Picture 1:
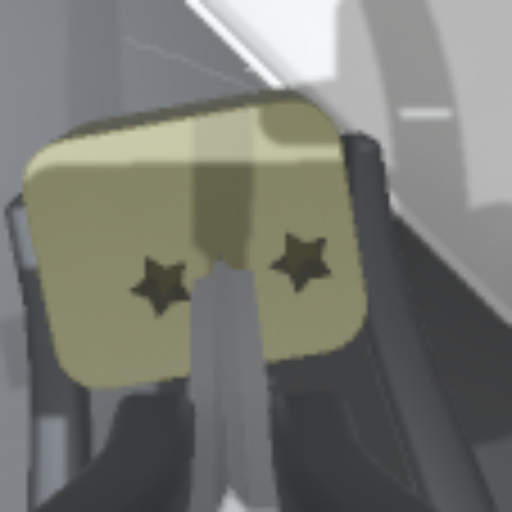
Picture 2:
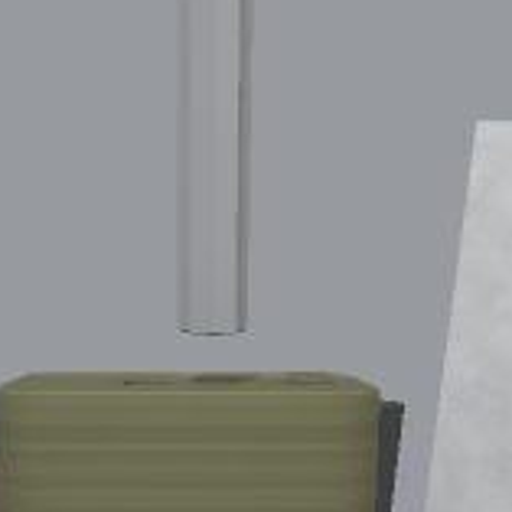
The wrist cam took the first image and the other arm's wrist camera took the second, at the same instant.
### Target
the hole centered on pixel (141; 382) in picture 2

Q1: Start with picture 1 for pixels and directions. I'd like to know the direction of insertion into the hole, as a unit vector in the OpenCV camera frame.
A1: [0.01, -0.20, 0.98]

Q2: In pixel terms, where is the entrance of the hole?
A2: (162, 286)

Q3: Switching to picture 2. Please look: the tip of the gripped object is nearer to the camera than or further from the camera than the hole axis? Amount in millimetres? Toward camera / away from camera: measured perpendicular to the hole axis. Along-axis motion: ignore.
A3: nearer, 0.4 mm

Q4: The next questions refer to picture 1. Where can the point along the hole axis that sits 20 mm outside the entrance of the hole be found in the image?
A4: (155, 312)

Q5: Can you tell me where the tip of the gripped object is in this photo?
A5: (223, 284)

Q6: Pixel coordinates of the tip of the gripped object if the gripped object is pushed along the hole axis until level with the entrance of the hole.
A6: (223, 277)

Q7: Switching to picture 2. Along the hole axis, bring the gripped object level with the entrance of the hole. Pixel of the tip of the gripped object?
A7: (212, 383)

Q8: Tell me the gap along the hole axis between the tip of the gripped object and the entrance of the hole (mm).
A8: 5.9 mm

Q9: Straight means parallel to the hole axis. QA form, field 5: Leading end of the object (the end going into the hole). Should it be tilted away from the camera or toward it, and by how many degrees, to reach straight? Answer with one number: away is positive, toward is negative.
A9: -6°

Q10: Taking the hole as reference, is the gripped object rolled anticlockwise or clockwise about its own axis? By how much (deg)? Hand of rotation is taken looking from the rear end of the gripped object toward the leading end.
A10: clockwise, 18 degrees

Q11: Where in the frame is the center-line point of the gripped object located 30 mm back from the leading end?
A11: (214, 59)

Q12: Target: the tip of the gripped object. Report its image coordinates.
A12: (212, 333)

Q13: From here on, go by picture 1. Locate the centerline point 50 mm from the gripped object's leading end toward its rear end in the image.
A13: (230, 412)

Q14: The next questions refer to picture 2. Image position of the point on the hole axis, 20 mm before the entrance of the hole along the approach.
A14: (139, 210)

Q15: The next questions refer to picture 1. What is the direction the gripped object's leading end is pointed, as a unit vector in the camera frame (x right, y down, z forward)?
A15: [0.00, -0.30, 0.95]
